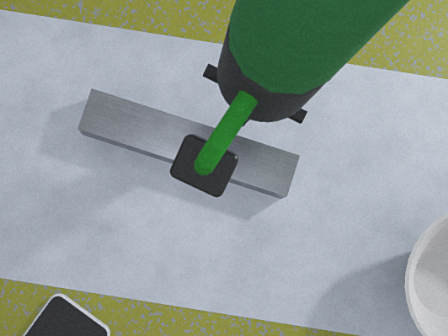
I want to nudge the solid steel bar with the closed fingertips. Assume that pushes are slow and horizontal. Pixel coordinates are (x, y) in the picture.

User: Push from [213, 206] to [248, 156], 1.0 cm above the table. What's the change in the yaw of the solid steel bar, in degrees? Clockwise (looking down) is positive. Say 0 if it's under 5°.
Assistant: -16
